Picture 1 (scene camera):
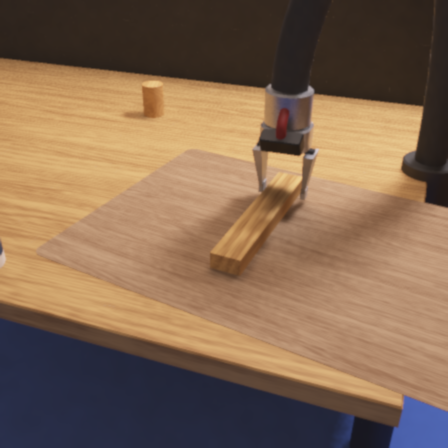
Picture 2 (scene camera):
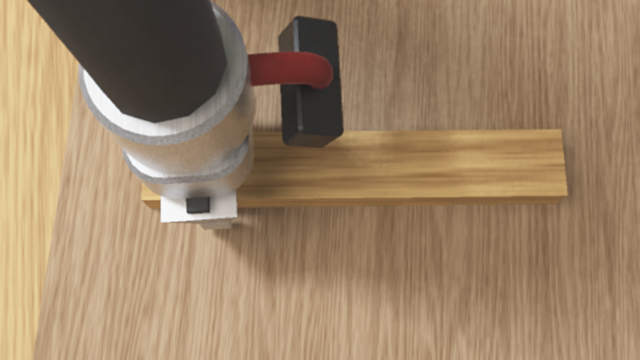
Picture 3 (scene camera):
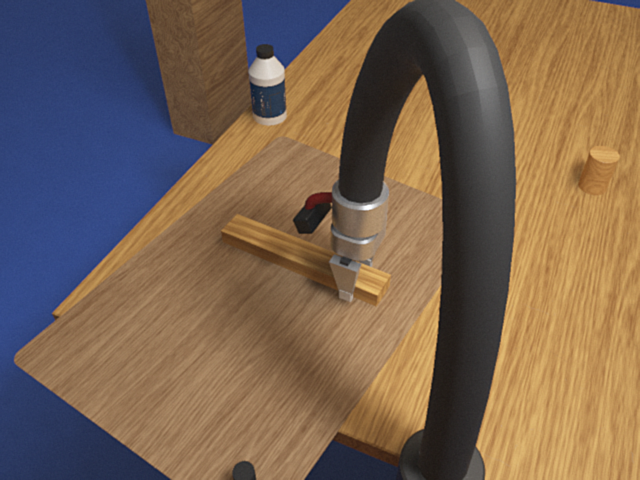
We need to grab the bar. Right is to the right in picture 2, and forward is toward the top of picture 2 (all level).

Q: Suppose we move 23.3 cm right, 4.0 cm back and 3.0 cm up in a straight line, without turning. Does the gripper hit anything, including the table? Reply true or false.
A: true
